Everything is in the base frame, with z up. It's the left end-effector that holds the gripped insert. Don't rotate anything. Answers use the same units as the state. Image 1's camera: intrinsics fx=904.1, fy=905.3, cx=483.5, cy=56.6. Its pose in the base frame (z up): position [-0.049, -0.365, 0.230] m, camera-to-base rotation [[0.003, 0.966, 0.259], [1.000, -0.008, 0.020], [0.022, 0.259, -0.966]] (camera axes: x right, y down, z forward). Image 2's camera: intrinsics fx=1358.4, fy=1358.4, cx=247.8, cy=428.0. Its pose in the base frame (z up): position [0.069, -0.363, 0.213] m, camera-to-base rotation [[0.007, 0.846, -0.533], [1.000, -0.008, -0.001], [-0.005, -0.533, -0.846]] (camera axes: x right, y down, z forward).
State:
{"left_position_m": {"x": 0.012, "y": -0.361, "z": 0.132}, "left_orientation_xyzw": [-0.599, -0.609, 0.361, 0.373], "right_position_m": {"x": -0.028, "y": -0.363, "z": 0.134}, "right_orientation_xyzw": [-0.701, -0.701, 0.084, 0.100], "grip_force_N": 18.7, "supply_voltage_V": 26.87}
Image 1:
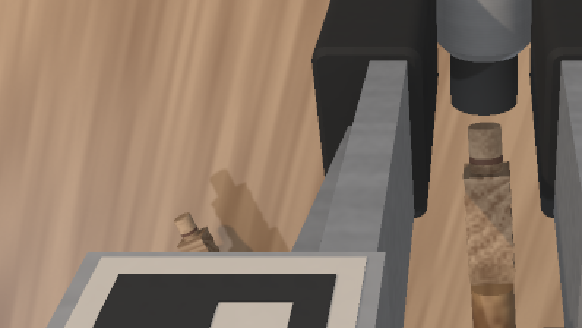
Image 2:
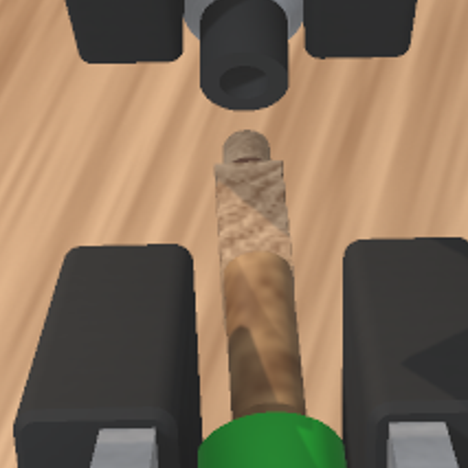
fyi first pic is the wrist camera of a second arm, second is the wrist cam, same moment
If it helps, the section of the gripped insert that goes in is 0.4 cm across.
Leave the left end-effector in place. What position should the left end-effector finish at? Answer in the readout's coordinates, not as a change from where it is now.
{"x": 0.012, "y": -0.361, "z": 0.132}
